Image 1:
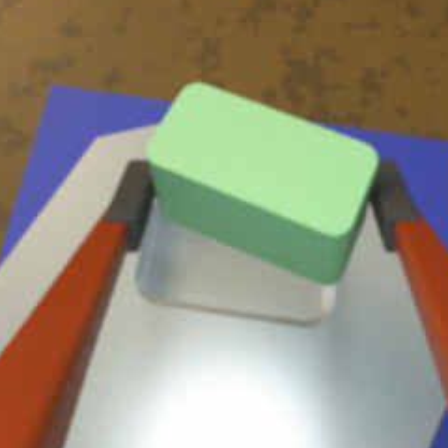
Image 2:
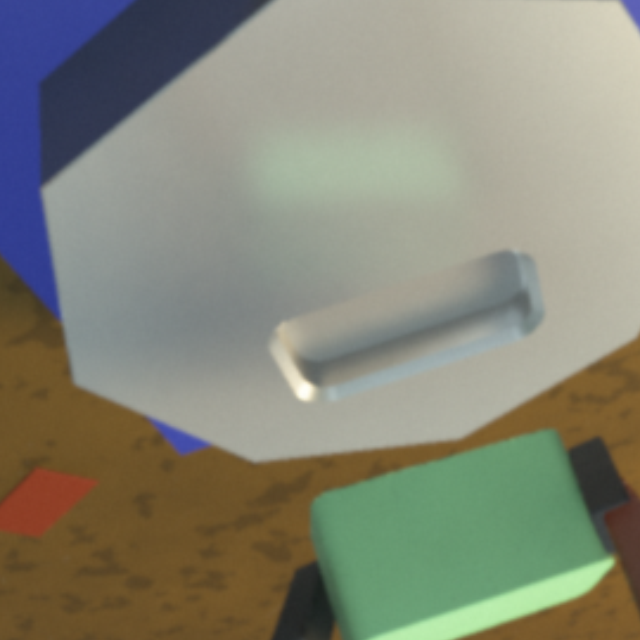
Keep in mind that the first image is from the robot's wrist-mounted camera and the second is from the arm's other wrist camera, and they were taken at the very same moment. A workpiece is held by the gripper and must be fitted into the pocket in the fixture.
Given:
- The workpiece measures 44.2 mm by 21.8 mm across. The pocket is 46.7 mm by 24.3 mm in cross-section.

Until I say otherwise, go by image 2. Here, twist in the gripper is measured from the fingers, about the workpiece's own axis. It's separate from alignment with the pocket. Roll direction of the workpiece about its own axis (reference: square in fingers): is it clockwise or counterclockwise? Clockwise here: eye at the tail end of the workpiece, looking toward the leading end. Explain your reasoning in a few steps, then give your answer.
Across its leading end, its midline runs from (309,519) to (548,449)
Square in the fingers, that would run from (320,533) to (549,431)
So it's rolled about 24° clockwise
Answer: Clockwise

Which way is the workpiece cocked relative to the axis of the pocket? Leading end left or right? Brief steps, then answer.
Leading end at (433,482)
20 mm back along its center line: (473,591)
If it were straight, that would be at (462,588)
The difference has a component of 9.3 px right
At about 6.11 px/mm, that's 9.3 / 6.11 = 1.5 mm
Its tail end leans asin(1.5 / 20) = 4° that way, so its leading end points left
Answer: Left

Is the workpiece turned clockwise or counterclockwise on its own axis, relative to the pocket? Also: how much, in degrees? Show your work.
Across its leading end, its midline runs from (309,519) to (548,449)
Matched to the pocket, that would run from (314,529) to (551,436)
So it's rolled about 16° clockwise
Answer: Clockwise, 16°

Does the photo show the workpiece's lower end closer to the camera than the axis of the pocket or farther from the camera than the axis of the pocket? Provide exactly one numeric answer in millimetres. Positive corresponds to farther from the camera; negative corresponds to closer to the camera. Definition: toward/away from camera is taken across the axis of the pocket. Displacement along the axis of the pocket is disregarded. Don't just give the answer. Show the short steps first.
Image 2: leading end at (433,482), pocket at (411,330)
Image 1: leading end at (261,209), pocket at (238,258)
Let g be the gap along the axis, d the offset away from image 2's camera, and s the offset to the right in image 2
s ≈ -3.8 mm
In image 2 it looks 26.5 mm out along the axis: 0.8 g + 0.6 d + 0.01 s = 26.5
In image 1 it looks 10.9 mm out along the axis: 0.23 g + 0.96 d + 0.15 s = 10.9
Solving: g = 29.5 mm, d = 4.9 mm
Answer: 4.9

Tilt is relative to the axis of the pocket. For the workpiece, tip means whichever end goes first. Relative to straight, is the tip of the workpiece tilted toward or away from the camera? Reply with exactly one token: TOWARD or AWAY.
TOWARD

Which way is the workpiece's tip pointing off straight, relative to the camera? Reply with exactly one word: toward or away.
toward
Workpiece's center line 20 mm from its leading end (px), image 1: (261,164)
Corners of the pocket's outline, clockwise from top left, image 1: (158,199), (333,225), (324,322), (138,293)
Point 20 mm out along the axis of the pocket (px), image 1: (239,238)
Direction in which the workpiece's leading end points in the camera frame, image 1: [0.00, 0.64, 0.77]
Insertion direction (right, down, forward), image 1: [-0.04, 0.49, 0.87]
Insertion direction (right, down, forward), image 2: [-0.25, -0.78, 0.58]
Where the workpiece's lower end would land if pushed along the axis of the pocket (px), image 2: (396,351)
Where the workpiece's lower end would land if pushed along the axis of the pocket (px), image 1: (257,242)
